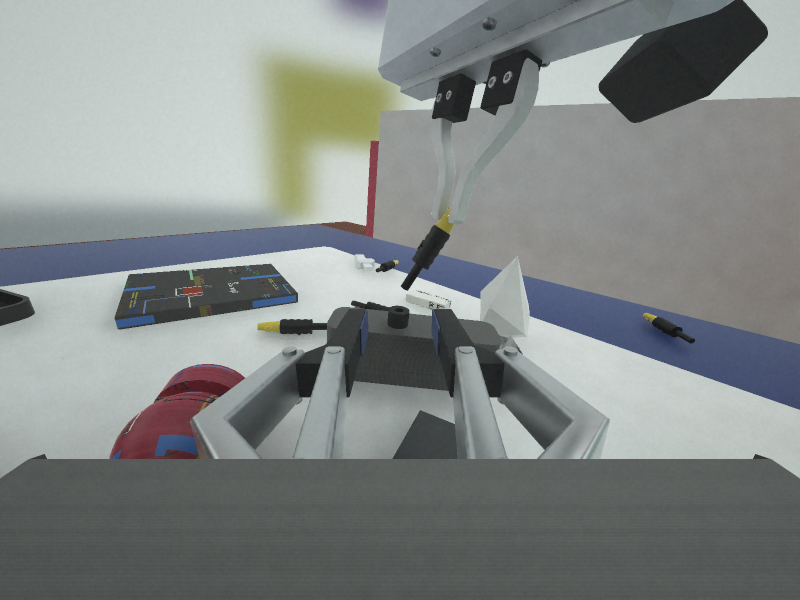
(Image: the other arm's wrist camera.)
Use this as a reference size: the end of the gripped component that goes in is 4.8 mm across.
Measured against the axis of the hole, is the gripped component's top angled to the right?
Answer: Yes

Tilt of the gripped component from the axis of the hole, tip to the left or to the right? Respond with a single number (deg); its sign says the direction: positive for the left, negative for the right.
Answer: 26

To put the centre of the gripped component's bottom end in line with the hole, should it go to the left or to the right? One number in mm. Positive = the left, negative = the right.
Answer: 2

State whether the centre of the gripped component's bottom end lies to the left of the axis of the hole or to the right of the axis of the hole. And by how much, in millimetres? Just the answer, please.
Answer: 2 mm right

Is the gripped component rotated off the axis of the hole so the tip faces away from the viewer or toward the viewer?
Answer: Toward

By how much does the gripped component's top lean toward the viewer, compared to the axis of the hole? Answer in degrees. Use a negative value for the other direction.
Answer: -6
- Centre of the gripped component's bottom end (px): [404, 288]
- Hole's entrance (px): [399, 310]
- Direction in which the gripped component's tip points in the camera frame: [-0.53, 0.81, 0.27]
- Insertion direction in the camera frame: [-0.10, 0.92, 0.38]
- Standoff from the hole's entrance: 13 mm
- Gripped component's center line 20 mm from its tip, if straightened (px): [408, 252]
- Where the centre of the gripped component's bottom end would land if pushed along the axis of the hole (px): [401, 309]
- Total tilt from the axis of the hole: 27°
